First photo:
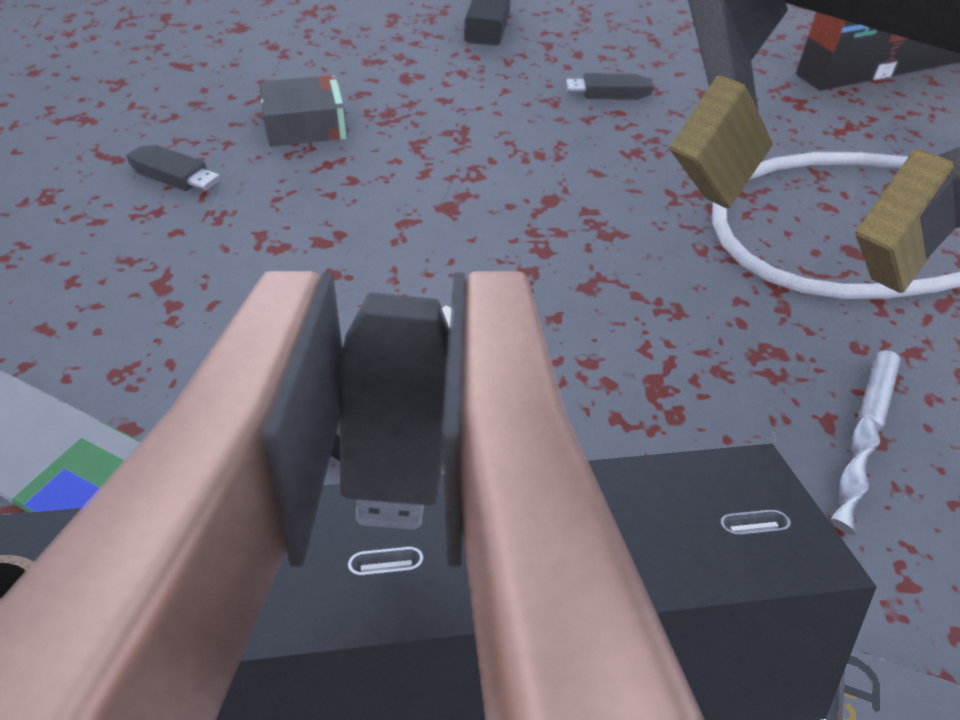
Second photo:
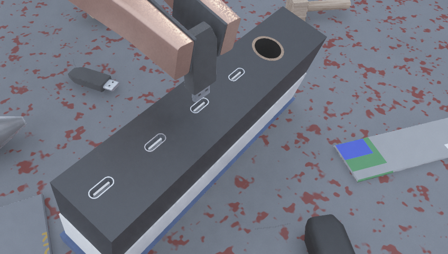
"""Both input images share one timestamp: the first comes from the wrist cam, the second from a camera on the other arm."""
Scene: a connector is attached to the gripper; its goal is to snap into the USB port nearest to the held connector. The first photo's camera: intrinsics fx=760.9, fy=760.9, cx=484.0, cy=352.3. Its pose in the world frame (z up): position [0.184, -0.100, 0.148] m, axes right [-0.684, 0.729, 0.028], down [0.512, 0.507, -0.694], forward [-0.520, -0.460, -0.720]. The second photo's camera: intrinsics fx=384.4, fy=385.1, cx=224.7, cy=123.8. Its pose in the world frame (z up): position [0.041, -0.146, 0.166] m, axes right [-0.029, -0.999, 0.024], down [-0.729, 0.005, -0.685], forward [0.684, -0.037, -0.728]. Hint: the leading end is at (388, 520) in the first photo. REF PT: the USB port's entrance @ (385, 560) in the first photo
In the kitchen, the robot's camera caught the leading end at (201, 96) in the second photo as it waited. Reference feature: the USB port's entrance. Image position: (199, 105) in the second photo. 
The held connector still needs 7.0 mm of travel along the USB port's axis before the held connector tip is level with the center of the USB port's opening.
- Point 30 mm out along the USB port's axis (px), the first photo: (365, 369)
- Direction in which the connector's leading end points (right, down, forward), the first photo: [-0.12, 0.76, 0.64]
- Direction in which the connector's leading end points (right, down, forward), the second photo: [-0.03, 0.58, 0.82]
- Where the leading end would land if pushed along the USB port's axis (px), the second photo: (198, 106)
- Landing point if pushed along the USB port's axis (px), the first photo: (392, 560)

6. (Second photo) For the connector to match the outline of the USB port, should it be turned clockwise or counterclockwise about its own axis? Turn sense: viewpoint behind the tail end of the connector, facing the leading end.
Counterclockwise

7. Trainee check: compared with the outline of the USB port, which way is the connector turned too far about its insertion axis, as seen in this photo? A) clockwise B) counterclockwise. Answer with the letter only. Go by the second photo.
A

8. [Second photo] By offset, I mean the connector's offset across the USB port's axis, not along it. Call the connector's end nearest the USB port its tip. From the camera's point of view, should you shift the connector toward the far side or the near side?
The far side

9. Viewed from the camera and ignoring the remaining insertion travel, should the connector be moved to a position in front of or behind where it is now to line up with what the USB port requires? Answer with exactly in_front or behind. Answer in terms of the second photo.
behind

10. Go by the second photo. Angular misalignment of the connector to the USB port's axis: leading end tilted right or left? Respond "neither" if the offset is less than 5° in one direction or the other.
Right

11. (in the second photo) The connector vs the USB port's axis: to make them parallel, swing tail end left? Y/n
No
